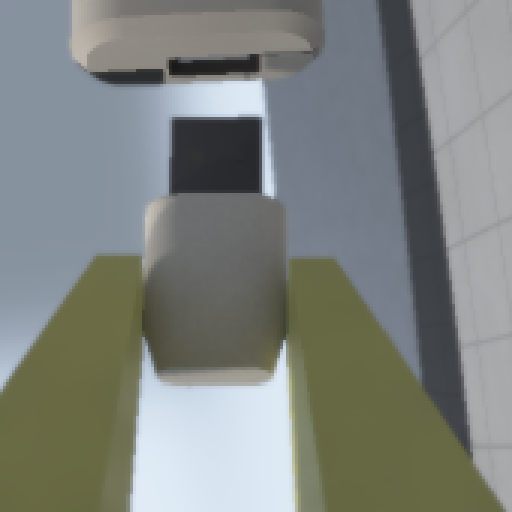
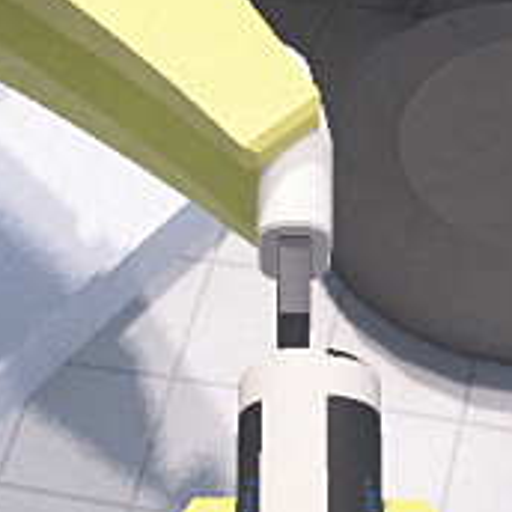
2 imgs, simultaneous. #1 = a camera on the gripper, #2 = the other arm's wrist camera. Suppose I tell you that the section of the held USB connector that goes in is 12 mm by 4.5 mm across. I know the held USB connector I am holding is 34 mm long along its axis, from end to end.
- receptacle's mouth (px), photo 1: [214, 65]
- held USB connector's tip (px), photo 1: [217, 123]
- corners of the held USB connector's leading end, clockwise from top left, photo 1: [170, 116], [263, 115], [263, 131], [173, 132]
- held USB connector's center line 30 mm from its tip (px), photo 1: [214, 343]
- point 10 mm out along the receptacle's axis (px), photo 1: [217, 130]
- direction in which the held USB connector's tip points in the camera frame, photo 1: [0.01, -0.95, 0.32]
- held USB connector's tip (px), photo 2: [293, 333]
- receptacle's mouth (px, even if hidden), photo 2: [323, 407]
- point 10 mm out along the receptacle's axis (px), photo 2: [323, 339]
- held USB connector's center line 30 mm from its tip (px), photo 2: [294, 147]
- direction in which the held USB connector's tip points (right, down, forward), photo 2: [0.00, 0.97, -0.26]
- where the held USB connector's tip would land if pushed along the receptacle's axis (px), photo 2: [293, 407]
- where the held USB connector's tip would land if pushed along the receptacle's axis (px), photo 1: [214, 51]
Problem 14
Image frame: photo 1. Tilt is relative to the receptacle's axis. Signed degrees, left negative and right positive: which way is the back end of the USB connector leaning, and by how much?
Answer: -3°
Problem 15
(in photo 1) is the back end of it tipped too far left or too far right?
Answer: left
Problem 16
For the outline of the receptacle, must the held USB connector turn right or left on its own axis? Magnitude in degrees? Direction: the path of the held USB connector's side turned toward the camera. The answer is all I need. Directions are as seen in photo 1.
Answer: right, 2°
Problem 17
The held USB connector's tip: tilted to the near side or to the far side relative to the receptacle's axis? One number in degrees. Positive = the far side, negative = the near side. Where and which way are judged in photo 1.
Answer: 0
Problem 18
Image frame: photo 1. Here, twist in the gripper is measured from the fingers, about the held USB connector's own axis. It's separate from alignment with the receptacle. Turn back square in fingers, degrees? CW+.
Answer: +3°
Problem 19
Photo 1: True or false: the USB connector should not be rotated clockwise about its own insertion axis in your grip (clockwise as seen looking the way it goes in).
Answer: False
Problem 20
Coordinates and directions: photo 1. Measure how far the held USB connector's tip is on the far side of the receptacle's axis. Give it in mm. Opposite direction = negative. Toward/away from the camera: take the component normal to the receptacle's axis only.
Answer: -4.0
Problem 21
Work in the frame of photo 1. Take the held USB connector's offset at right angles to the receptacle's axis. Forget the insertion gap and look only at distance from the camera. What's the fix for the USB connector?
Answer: Move it away from the camera.
